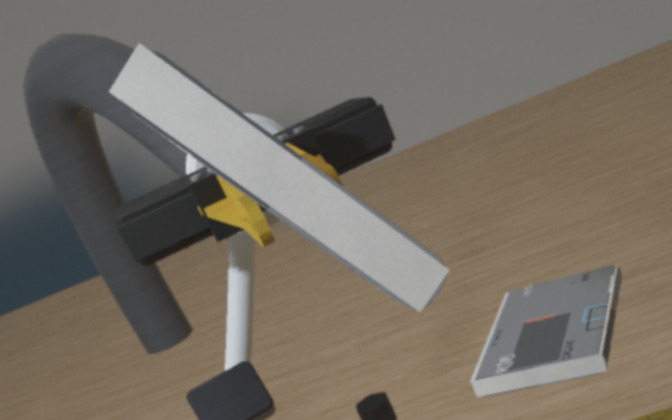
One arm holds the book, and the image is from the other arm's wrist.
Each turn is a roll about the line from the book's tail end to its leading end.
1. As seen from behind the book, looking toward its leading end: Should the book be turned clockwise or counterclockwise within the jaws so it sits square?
counterclockwise
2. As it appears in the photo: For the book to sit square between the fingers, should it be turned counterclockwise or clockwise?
clockwise
